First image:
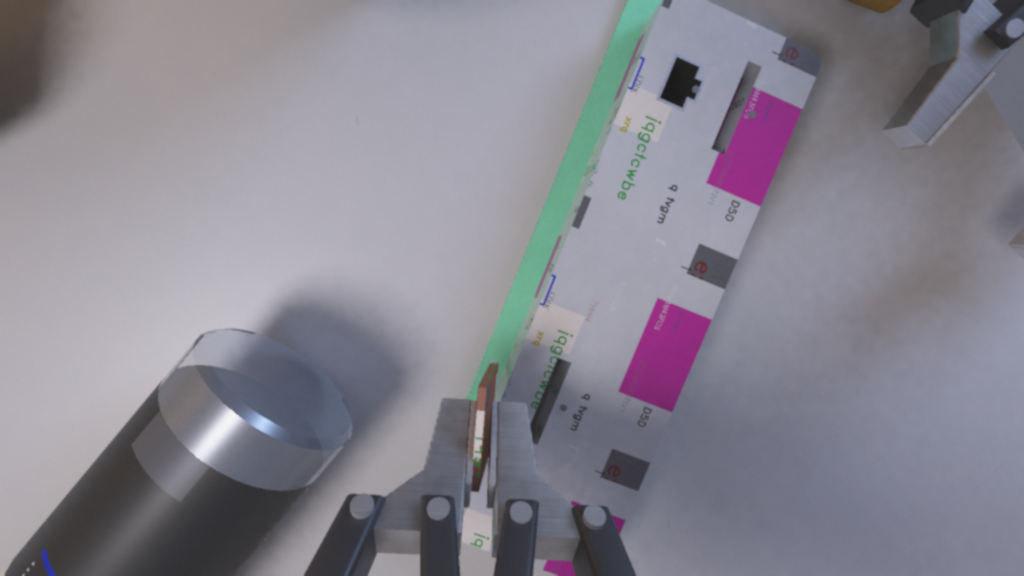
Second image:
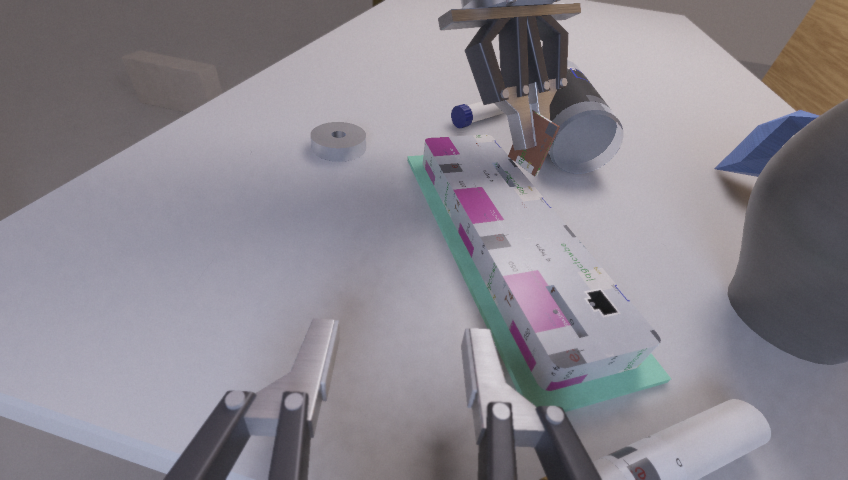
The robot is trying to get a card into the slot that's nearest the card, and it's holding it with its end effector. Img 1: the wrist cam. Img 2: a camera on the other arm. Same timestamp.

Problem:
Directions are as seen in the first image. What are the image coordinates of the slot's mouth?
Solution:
x=547, y=401
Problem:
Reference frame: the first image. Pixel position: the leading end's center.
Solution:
x=491, y=401
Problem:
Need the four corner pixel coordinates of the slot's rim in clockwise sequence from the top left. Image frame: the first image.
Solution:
x=557, y=357, x=571, y=362, x=537, y=445, x=523, y=440
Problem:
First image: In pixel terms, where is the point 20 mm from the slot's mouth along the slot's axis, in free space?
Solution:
x=557, y=426
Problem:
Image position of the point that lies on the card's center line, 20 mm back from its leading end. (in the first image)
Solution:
x=484, y=423
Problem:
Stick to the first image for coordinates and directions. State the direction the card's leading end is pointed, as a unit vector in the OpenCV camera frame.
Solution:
[0.05, -0.04, 1.00]
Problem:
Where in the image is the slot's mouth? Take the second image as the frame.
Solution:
x=503, y=174
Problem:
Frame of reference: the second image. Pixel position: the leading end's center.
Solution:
x=521, y=166
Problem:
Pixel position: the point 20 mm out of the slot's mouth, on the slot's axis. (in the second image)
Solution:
x=511, y=143
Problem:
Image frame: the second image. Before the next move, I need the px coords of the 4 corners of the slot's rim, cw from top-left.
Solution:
x=491, y=162, x=497, y=162, x=516, y=186, x=509, y=187
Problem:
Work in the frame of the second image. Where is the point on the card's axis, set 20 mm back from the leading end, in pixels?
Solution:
x=534, y=136
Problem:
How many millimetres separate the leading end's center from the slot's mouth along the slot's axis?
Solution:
0.7 mm
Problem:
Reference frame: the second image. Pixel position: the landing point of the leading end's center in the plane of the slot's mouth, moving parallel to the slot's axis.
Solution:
x=521, y=167
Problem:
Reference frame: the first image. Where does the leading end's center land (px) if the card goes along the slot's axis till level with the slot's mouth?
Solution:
x=491, y=401
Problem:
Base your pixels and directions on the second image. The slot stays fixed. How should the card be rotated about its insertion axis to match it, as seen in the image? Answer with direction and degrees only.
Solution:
clockwise 17 degrees
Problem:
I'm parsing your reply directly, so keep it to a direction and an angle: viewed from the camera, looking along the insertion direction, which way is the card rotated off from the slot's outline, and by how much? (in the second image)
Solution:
counterclockwise 17°
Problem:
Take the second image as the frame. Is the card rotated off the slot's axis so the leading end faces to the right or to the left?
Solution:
left
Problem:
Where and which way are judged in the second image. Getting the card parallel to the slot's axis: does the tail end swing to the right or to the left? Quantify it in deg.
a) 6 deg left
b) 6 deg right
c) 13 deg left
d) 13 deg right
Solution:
a
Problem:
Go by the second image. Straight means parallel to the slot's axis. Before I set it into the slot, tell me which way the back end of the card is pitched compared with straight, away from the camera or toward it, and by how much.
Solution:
Away from the camera by 4°
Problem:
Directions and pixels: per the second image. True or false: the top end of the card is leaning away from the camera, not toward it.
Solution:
True
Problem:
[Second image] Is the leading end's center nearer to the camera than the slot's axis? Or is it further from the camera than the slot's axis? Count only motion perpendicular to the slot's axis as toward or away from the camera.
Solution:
further
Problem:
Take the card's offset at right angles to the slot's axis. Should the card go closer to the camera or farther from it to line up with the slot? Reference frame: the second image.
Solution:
Closer
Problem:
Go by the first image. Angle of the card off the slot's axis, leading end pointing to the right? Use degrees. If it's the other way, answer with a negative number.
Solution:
6
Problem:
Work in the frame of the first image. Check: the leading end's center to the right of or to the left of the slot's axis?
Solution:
left
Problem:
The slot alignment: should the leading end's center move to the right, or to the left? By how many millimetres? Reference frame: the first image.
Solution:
right, 15.6 mm
